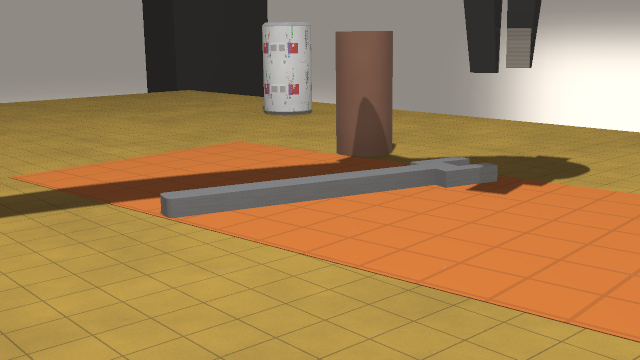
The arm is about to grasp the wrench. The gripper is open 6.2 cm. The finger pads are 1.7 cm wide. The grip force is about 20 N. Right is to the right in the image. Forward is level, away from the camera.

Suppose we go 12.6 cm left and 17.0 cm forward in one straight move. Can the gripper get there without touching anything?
No.
